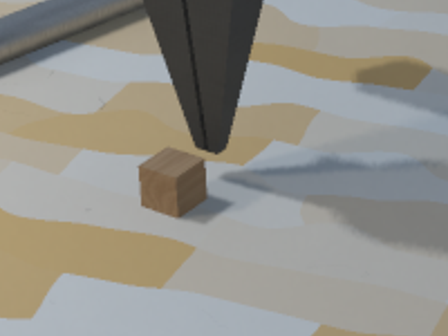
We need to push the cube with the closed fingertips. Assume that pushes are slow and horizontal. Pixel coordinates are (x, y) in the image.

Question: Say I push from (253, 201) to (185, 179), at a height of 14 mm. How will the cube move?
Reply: It slides along with almost no turn.
